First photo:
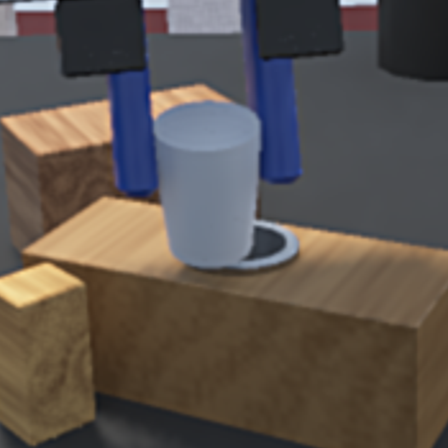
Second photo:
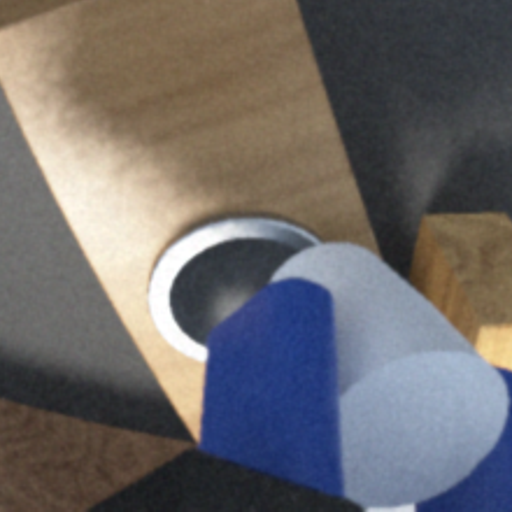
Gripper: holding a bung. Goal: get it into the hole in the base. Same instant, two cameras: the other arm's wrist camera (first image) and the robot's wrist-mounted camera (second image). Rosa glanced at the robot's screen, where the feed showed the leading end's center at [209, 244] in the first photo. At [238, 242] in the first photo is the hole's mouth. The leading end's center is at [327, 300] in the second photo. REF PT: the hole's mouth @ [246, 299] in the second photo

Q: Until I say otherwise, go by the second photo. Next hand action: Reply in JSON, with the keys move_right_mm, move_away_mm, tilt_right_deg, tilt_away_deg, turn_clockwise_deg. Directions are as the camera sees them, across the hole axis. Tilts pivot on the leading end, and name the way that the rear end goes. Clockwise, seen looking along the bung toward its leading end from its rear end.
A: {"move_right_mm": -11.9, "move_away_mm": -0.5, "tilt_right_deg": -8, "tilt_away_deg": 6, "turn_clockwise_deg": 0}
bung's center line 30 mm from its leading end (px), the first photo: [206, 135]
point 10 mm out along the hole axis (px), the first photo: [237, 204]
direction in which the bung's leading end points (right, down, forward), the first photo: [0.08, 0.89, 0.44]
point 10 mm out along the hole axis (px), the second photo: [253, 342]
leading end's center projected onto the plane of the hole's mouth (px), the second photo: [323, 285]
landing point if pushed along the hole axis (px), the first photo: [210, 258]
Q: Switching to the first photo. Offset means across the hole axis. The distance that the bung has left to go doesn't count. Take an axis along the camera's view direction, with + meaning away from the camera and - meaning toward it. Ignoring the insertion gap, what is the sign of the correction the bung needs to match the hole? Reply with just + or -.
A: +
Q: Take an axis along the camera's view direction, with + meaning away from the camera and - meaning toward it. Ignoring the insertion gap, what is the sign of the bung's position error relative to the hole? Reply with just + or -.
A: -
